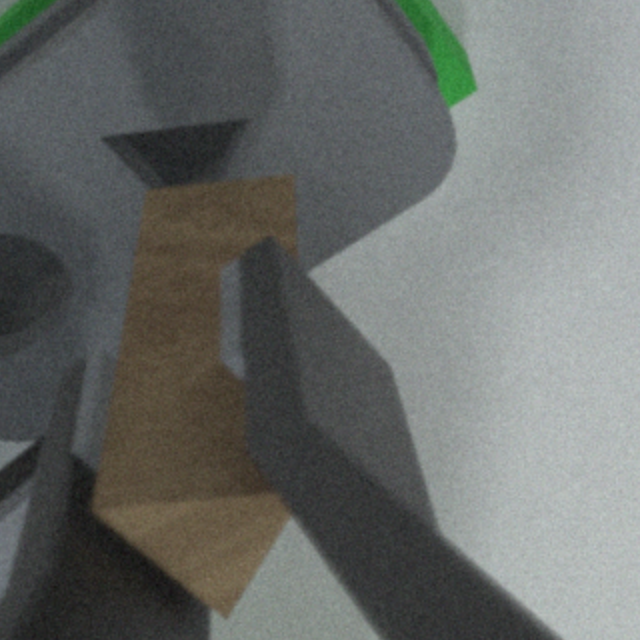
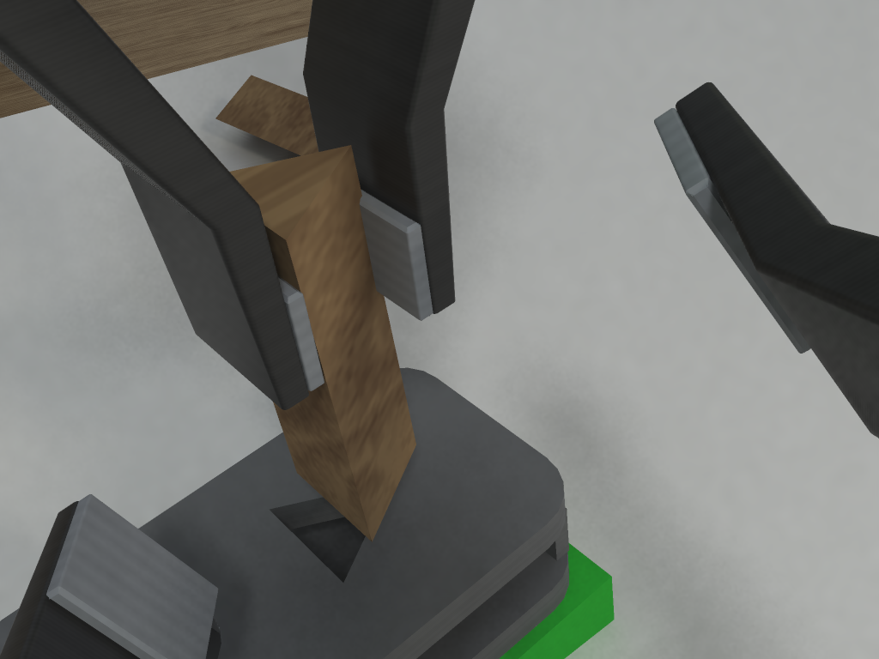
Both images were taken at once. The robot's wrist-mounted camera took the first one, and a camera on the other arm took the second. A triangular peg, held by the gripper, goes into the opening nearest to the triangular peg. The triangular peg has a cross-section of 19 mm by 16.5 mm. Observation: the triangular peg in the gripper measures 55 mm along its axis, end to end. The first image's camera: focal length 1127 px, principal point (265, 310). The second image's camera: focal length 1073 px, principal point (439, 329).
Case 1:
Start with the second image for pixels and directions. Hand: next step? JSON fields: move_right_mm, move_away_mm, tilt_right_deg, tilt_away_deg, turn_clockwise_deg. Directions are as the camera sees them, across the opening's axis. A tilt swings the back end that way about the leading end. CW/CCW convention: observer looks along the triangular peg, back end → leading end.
{"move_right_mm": -5.6, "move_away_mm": 3.1, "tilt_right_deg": 1, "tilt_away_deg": 0, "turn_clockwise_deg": 0}
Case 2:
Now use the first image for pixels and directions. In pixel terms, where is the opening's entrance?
(182, 166)
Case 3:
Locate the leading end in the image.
(226, 218)
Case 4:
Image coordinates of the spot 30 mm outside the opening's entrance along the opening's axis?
(169, 293)
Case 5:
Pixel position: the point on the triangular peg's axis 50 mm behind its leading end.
(210, 500)
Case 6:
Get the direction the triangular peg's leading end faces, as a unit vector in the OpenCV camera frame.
[0.00, -0.60, 0.80]
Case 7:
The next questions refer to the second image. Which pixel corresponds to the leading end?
(361, 485)
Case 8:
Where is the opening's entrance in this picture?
(334, 523)
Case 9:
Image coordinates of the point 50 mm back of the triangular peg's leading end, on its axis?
(288, 221)
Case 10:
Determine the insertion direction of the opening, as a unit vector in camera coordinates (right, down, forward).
[0.12, 0.74, 0.66]
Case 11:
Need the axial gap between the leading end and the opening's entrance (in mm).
11 mm
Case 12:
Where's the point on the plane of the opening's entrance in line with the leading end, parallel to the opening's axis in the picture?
(372, 528)
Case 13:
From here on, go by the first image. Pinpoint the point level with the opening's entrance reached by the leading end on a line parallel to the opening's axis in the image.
(227, 178)
